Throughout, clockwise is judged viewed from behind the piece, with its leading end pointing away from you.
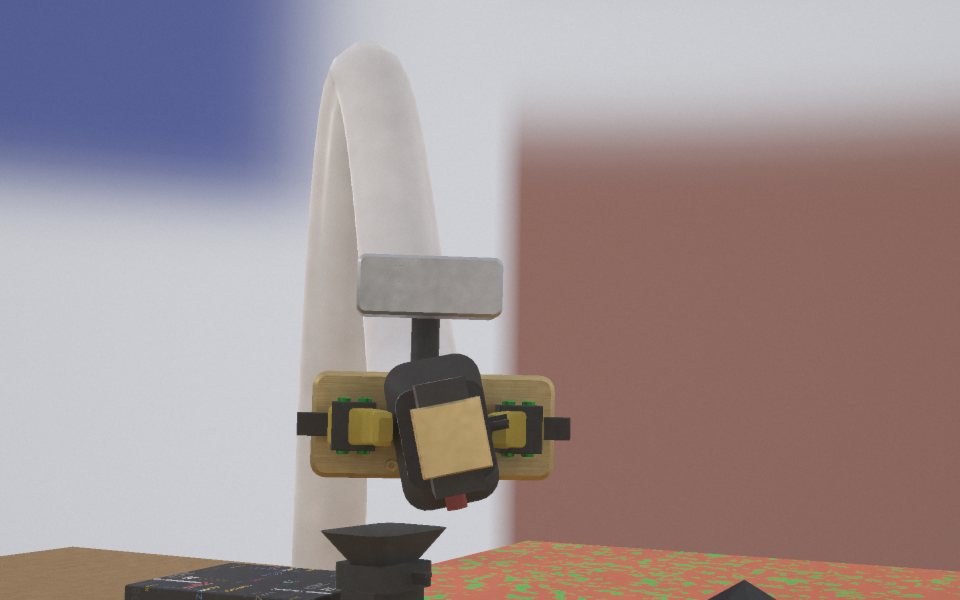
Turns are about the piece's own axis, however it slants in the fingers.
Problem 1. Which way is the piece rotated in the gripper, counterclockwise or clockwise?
Clockwise

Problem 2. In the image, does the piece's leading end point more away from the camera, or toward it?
Toward

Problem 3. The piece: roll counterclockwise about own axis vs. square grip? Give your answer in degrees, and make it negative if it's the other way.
-12.3
